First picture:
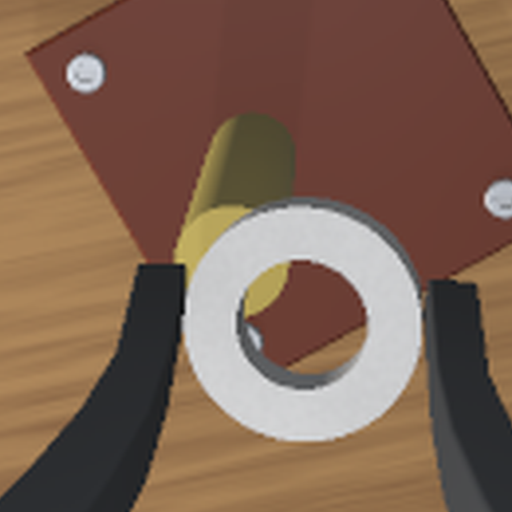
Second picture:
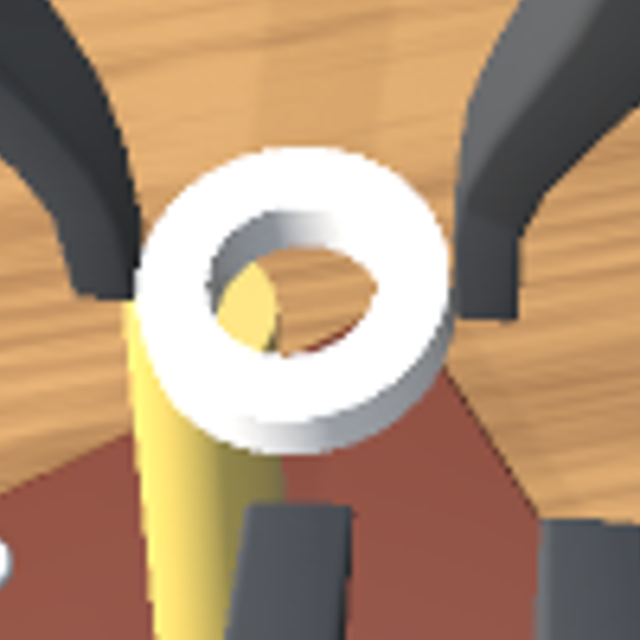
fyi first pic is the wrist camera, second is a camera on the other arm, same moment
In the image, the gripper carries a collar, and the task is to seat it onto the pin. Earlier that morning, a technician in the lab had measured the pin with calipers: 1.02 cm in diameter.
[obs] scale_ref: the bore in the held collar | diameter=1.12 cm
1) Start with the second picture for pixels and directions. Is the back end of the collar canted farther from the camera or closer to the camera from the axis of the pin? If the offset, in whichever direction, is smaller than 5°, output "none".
none

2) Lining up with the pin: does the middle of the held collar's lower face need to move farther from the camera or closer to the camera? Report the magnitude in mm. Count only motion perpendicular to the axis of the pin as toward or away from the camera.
4 mm farther

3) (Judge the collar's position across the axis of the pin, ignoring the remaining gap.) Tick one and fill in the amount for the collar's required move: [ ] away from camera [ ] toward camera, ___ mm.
Away from camera, 4 mm

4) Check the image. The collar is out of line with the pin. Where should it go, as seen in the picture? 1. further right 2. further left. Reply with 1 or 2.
2

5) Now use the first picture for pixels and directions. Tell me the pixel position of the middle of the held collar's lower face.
(308, 311)

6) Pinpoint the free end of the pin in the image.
(231, 262)

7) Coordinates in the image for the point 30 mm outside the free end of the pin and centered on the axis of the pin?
(214, 348)

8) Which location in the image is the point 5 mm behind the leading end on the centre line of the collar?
(302, 325)

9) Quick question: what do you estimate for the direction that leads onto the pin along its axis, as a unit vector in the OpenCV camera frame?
[0.00, -0.13, 0.99]

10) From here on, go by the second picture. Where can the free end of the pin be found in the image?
(200, 310)

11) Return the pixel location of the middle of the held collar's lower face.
(301, 319)

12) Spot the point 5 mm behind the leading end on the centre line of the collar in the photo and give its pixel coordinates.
(292, 281)

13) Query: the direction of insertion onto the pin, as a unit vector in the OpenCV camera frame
[-0.02, 0.53, 0.85]

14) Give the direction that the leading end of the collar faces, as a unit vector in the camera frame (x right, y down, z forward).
[0.08, 0.53, 0.84]

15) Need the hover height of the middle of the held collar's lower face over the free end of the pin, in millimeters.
5

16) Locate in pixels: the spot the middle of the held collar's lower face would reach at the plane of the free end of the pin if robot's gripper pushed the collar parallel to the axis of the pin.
(302, 354)

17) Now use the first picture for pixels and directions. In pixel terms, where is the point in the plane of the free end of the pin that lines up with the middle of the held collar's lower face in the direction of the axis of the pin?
(308, 298)

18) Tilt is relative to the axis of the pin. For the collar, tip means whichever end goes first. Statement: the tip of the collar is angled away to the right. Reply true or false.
true

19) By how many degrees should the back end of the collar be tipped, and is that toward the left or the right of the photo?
6°, toward the right.
